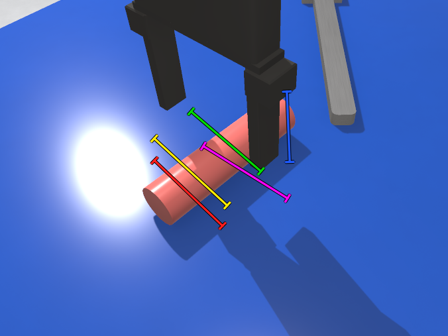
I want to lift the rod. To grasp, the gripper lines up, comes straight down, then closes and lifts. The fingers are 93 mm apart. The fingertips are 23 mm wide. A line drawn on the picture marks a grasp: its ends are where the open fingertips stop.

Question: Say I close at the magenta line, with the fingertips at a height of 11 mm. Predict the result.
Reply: It's held firmly, and lifts cleanly.
